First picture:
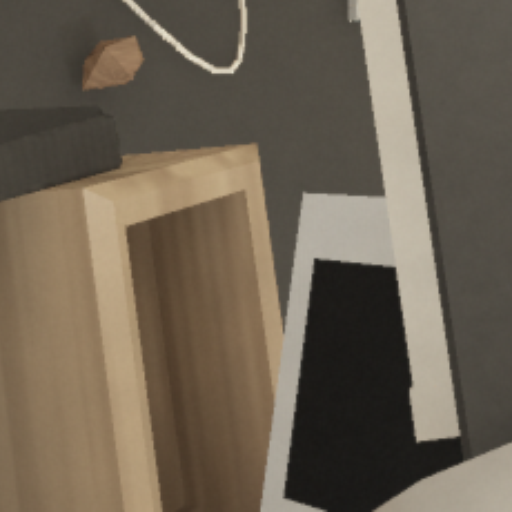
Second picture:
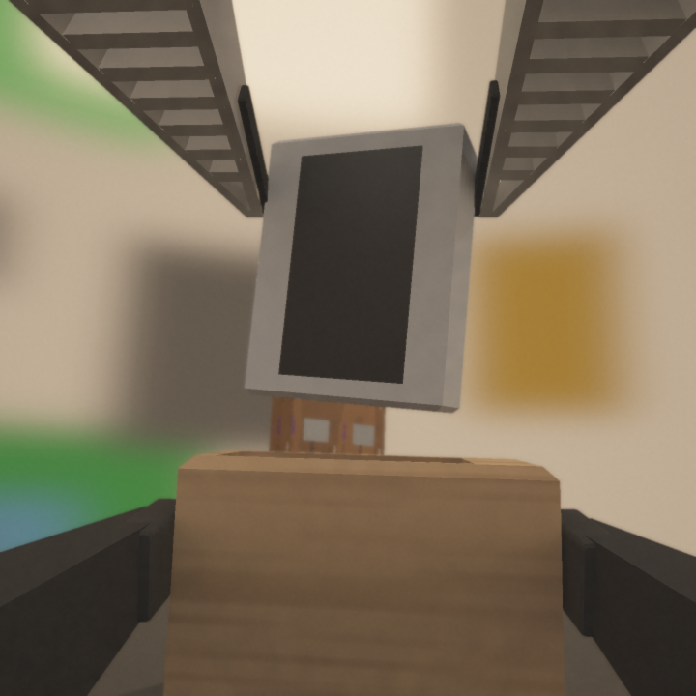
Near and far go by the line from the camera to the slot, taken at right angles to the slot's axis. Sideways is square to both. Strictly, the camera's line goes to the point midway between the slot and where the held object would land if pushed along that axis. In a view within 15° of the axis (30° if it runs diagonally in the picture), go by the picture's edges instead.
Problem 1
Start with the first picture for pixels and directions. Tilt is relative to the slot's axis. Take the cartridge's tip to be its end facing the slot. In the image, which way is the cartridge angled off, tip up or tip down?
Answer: Tip up
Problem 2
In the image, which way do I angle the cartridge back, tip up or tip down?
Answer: Tip down
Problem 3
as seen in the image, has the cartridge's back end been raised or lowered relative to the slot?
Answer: it's been lowered.
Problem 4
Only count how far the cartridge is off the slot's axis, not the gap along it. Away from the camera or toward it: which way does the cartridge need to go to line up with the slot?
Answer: toward
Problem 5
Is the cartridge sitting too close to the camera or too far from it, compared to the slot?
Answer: Too far
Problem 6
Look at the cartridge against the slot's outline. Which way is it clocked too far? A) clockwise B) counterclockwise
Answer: A
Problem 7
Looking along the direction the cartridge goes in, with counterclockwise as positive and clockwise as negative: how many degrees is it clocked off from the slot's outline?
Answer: -18°
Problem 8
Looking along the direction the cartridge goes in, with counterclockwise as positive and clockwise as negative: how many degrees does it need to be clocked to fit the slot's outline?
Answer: 18°
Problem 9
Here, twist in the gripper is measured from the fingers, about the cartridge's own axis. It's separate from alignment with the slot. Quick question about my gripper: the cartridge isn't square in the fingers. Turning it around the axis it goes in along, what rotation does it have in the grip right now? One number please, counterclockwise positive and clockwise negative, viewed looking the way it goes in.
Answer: -18°
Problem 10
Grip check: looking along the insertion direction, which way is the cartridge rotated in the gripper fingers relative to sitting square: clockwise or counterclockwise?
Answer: Clockwise
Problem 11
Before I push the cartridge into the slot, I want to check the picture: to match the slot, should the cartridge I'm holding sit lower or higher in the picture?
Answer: lower
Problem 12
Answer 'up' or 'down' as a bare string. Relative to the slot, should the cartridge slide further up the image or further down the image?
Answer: down
